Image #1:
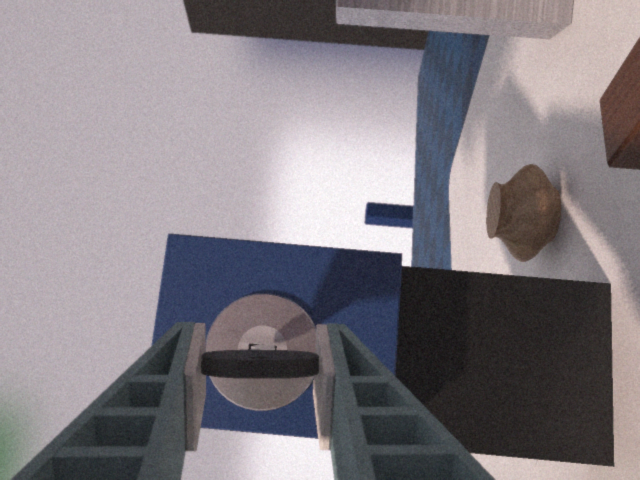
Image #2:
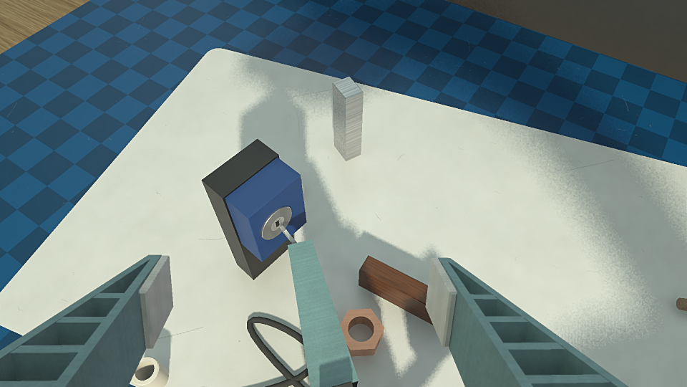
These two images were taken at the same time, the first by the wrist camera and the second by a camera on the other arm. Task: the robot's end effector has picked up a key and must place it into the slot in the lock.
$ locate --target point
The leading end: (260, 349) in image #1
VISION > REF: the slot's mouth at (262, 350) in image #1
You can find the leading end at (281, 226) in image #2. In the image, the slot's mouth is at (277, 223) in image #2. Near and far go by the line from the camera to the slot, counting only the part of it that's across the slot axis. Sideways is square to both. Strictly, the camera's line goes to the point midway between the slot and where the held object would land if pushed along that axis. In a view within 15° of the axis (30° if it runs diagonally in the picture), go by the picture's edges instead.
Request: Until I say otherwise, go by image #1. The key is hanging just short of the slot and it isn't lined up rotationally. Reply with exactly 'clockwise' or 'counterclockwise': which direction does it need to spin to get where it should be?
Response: clockwise
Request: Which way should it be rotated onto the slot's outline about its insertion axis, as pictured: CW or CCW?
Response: CW
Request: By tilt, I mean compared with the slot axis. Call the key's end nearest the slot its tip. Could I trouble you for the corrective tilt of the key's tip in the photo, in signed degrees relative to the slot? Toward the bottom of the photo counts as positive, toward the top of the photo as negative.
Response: +8.5°
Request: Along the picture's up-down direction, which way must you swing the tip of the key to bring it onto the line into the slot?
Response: Downward
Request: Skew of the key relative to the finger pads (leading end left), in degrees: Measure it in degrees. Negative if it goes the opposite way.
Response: 0.0
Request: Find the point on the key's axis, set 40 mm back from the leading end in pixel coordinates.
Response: (260, 367)
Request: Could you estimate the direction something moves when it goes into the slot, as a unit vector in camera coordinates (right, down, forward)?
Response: [0.01, 0.24, 0.97]
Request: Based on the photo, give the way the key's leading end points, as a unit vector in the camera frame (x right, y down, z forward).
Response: [-0.08, 0.09, 0.99]
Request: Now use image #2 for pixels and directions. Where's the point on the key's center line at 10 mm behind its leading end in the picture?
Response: (289, 237)
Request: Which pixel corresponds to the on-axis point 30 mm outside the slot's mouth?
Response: (307, 248)
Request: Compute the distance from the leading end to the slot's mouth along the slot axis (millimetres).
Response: 3.8 mm
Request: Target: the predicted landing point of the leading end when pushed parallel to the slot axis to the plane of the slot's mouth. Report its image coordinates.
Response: (277, 223)
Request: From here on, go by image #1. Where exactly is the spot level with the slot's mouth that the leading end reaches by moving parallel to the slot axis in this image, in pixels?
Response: (262, 350)
